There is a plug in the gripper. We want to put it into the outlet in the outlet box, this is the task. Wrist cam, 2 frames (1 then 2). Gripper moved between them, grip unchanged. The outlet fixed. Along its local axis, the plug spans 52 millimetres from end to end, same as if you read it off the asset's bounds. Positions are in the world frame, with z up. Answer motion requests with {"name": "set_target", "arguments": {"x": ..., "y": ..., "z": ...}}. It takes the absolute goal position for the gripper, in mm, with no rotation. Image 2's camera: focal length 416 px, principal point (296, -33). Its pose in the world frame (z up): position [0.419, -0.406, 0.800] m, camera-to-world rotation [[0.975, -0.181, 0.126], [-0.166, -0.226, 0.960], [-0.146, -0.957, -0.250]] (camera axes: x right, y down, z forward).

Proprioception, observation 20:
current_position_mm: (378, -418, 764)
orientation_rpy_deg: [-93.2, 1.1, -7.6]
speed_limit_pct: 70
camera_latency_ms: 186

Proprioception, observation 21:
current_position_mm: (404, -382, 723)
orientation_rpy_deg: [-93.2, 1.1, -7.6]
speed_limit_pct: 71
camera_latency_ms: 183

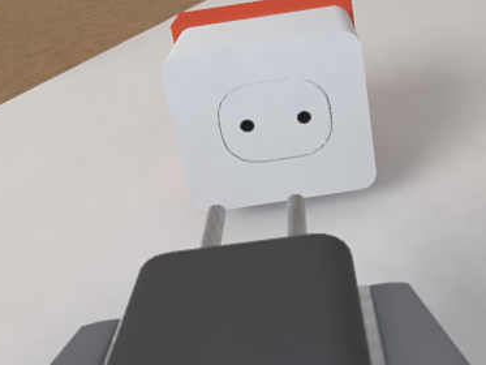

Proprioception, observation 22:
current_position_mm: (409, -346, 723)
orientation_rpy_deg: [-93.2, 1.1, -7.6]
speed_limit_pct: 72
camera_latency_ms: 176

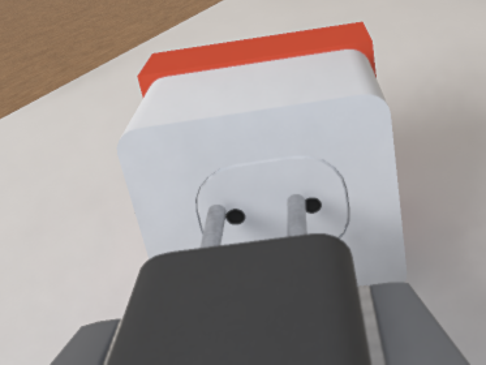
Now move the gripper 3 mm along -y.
{"name": "set_target", "arguments": {"x": 409, "y": -349, "z": 723}}
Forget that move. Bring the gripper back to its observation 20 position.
{"name": "set_target", "arguments": {"x": 378, "y": -418, "z": 764}}
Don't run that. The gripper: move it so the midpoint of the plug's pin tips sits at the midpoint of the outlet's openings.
{"name": "set_target", "arguments": {"x": 413, "y": -345, "z": 719}}
